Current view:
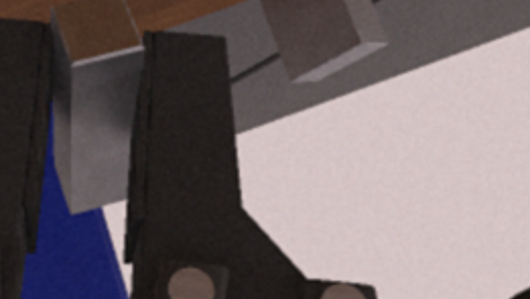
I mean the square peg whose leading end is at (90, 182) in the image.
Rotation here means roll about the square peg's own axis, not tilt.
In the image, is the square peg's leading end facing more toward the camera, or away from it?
away
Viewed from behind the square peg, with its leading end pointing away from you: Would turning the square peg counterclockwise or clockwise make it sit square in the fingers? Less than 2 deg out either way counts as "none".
clockwise
